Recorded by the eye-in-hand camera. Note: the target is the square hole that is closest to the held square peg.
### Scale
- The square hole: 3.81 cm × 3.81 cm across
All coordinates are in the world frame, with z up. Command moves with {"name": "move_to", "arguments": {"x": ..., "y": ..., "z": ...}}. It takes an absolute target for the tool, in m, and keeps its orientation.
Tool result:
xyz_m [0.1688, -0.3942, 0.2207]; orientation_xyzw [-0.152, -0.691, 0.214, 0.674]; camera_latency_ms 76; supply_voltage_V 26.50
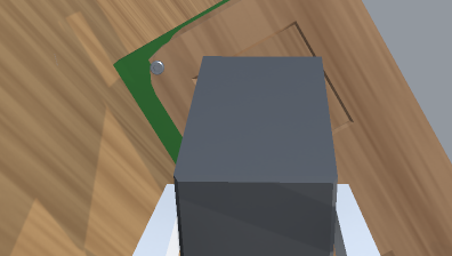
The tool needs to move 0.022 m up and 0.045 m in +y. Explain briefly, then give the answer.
Now at [0.1688, -0.3942, 0.2207]
Move by [0.0000, 0.0450, 0.0220]
x: 0.1688 + 0.0000 = 0.1688
y: -0.3942 + 0.0450 = -0.3492
z: 0.2207 + 0.0220 = 0.2427
Answer: {"name": "move_to", "arguments": {"x": 0.1688, "y": -0.3492, "z": 0.2427}}
